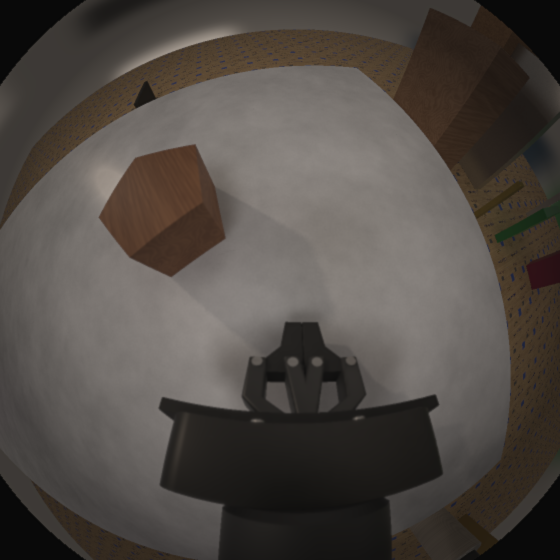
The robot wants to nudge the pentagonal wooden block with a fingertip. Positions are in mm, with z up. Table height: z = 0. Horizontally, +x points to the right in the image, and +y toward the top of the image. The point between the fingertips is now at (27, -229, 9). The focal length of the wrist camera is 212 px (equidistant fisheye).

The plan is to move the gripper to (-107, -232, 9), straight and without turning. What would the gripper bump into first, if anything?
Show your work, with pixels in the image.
Path of the gripper's tip: (300, 328) to (104, 320)
Height above the table: 9 mm to 9 mm
Nothing is in the way.
Answer: Nothing
